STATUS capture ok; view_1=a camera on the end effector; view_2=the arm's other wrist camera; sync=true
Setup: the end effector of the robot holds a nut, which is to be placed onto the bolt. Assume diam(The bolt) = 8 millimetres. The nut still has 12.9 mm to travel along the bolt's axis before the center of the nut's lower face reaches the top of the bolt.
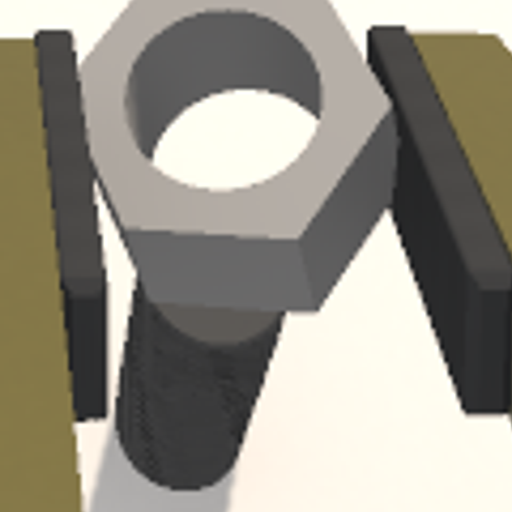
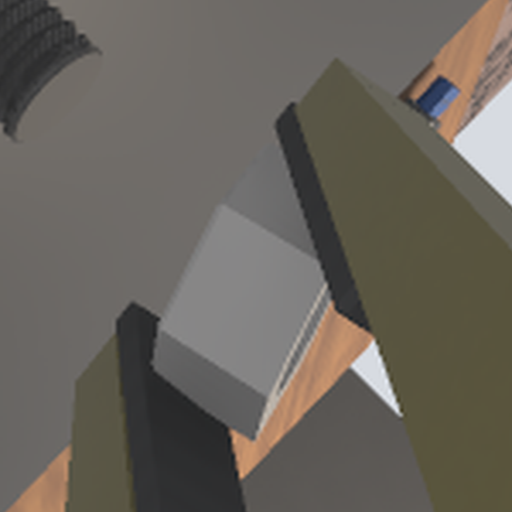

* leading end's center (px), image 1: (243, 176)
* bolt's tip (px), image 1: (216, 269)
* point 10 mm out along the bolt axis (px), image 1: (234, 194)
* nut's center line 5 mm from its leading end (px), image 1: (228, 118)
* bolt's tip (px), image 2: (59, 97)
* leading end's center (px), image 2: (207, 256)
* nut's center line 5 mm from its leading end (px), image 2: (285, 303)
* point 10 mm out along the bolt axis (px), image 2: (175, 217)
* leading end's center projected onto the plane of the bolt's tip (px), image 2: (56, 99)
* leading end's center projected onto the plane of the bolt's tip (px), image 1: (219, 274)

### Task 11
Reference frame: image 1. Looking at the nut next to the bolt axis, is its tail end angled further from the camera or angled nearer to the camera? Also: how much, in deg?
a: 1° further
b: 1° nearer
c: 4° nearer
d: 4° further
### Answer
d

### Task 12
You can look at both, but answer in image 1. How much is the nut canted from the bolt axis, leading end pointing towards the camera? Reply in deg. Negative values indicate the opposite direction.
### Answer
4

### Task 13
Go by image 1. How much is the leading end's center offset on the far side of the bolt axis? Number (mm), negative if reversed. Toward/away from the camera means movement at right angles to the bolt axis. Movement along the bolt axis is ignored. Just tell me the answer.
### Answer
-0.2
